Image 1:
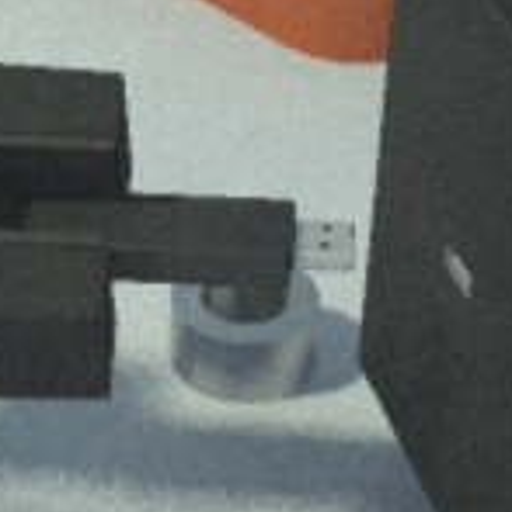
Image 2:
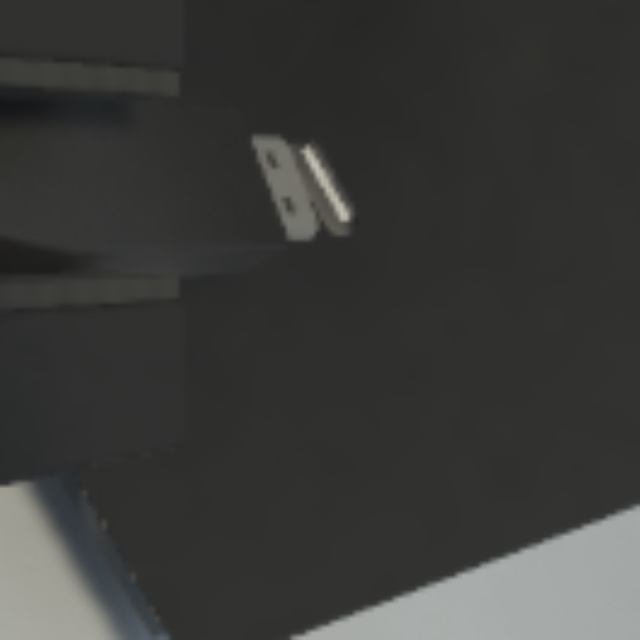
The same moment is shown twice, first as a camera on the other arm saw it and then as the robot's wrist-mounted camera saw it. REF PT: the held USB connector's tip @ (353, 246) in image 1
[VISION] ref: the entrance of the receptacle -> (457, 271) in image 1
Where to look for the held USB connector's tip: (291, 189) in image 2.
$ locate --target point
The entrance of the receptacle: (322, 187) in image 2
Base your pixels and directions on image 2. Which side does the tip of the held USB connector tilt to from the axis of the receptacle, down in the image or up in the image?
Down

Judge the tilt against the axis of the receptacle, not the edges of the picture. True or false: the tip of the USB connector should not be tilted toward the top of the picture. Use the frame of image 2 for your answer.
False

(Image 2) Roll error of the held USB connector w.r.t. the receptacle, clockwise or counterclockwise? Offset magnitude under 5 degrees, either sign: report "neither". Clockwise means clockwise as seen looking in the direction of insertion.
neither

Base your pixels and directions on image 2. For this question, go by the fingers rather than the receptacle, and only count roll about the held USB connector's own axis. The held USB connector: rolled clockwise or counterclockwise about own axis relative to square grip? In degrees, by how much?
24 degrees counterclockwise

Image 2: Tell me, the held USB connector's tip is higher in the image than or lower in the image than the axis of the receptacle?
Higher
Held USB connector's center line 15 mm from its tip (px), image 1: (224, 241)
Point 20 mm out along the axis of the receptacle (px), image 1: (294, 294)
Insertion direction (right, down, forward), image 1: [0.97, -0.16, 0.18]
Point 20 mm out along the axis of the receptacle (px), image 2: (222, 267)
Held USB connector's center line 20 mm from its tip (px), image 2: (131, 188)
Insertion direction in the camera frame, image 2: [0.44, -0.30, 0.85]
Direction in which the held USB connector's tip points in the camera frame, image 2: [0.60, 0.00, 0.80]
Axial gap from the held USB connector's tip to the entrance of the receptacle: 12.4 mm
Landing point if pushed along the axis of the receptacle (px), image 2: (350, 144)
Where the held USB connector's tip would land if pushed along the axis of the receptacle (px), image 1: (455, 232)
